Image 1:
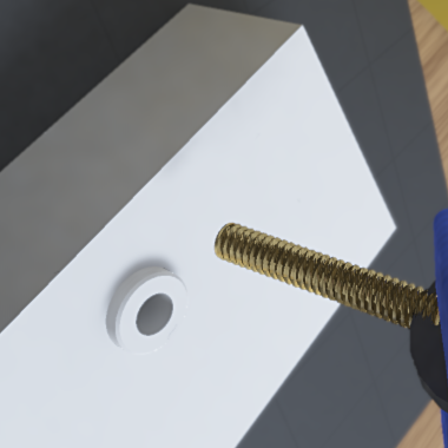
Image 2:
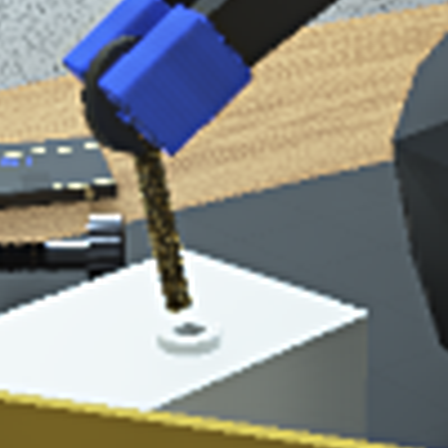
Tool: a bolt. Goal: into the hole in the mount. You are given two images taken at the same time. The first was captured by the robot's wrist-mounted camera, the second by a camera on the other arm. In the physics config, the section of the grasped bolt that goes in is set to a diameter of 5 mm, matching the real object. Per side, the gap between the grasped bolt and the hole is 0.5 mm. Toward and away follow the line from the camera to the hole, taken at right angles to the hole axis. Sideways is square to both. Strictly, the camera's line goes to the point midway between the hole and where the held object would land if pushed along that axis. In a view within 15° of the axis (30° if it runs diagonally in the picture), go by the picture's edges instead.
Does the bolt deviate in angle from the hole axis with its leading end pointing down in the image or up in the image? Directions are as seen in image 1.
down
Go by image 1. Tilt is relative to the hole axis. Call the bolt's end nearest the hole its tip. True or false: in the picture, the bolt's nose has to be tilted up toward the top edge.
True
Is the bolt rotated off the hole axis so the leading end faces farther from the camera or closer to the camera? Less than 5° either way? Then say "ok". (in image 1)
closer
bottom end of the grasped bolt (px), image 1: (225, 240)
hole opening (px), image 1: (154, 314)
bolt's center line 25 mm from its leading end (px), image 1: (399, 302)
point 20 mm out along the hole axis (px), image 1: (256, 374)
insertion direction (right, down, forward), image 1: [-0.77, -0.21, 0.60]
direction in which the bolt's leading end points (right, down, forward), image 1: [-0.87, -0.21, 0.45]
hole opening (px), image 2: (189, 329)
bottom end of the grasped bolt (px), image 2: (179, 307)
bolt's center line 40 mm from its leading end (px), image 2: (130, 77)
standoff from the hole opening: 9.7 mm
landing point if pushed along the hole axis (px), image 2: (180, 361)
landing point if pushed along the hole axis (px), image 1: (178, 218)
